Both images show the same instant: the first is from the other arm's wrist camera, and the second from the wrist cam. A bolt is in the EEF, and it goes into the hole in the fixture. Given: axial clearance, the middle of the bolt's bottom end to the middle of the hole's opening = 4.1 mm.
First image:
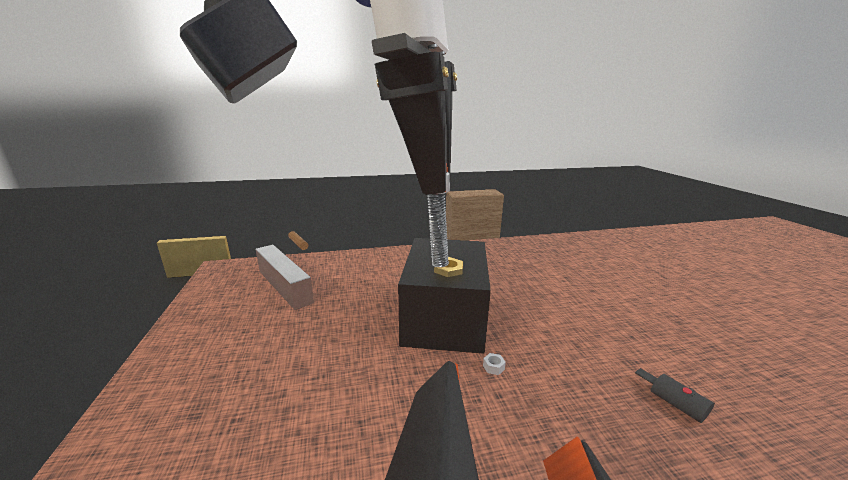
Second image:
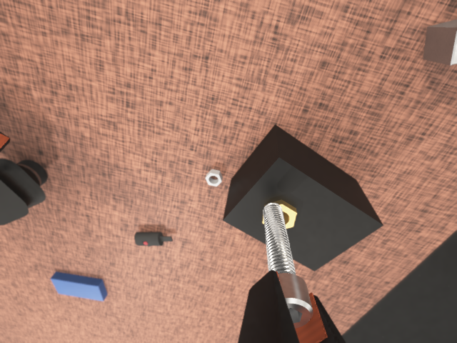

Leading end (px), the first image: (440, 264)
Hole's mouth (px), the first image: (448, 263)
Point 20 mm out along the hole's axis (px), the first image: (449, 238)
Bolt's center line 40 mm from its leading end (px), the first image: (437, 210)
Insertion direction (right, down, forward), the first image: [-0.01, 0.92, 0.38]
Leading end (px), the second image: (272, 210)
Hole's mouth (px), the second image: (279, 218)
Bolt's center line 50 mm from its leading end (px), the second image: (283, 280)
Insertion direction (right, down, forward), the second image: [0.12, -0.53, 0.84]
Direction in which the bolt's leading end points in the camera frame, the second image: [0.07, -0.47, 0.88]
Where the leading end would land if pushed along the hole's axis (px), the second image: (272, 205)
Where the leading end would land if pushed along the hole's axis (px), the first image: (440, 269)

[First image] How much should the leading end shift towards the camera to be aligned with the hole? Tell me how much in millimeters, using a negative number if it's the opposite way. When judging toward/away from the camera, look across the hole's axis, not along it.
-9.9

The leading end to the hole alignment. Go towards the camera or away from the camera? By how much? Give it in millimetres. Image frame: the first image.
Away, 9.9 mm

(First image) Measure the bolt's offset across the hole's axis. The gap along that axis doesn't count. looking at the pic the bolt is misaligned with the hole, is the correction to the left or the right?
to the right

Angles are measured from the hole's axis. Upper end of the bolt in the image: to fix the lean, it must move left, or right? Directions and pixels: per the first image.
right

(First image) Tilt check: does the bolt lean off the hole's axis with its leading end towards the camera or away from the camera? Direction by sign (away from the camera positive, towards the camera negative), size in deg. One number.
-1
